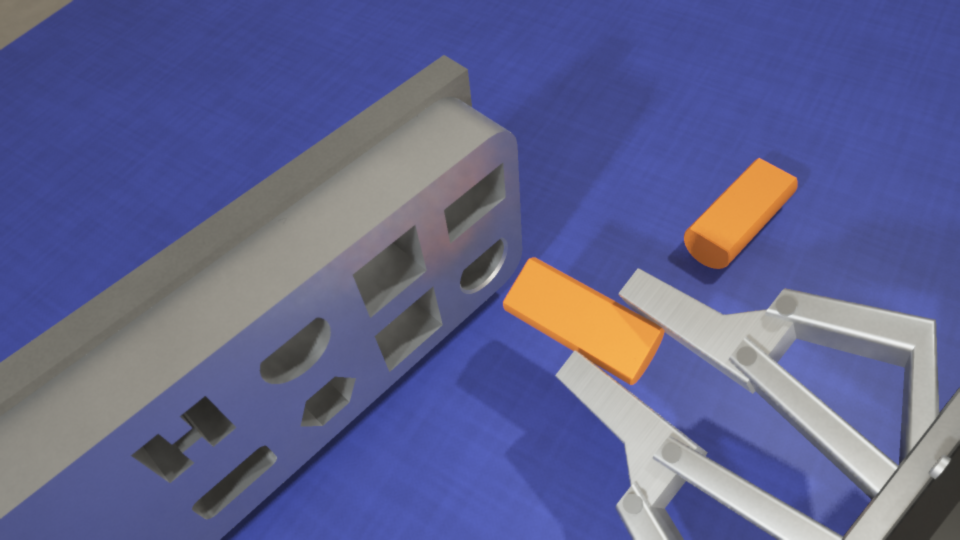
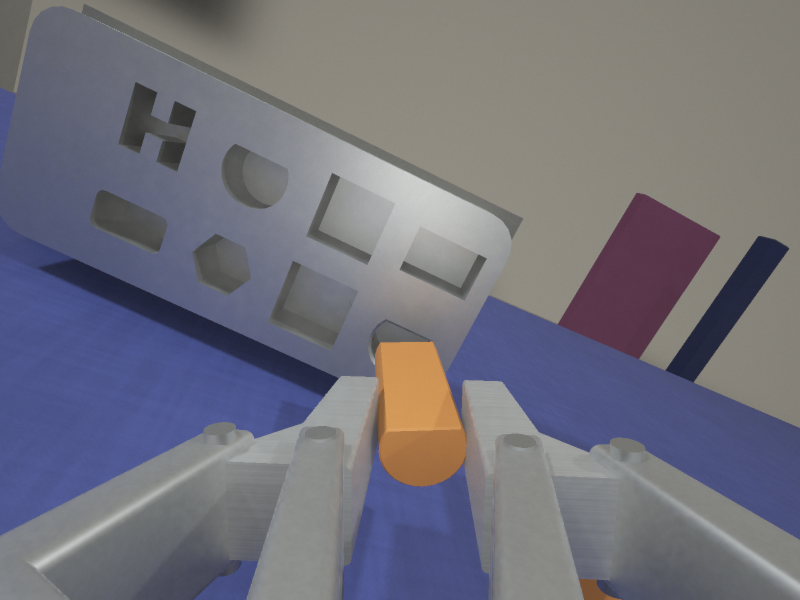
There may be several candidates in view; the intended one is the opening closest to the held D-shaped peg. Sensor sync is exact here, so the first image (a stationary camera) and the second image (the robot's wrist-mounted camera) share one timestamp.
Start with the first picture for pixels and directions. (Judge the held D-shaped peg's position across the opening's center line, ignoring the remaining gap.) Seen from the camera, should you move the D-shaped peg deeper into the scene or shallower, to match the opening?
Deeper
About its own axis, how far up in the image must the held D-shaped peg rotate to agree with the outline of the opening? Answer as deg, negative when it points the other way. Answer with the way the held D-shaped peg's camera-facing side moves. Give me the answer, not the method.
24
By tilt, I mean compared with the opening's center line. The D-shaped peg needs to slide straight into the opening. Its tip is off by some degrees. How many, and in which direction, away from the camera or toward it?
3 degrees, toward the camera.
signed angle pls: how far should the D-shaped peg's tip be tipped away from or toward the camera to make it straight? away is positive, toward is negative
+3°
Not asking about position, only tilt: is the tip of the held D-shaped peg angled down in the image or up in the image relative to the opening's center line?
down
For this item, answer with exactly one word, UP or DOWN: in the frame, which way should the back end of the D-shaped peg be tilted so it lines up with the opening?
DOWN
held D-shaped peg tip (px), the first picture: (520, 283)
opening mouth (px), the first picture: (484, 266)
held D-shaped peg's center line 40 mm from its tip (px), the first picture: (641, 353)
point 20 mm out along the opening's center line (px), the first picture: (533, 303)
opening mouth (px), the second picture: (400, 347)
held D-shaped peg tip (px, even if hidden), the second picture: (406, 358)
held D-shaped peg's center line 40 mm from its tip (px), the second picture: (422, 444)
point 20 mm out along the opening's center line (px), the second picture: (396, 374)
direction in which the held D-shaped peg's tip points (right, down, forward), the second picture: [-0.07, -0.32, 0.95]
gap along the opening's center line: 14 mm
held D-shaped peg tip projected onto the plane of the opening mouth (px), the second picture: (408, 341)
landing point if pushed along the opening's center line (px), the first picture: (486, 258)
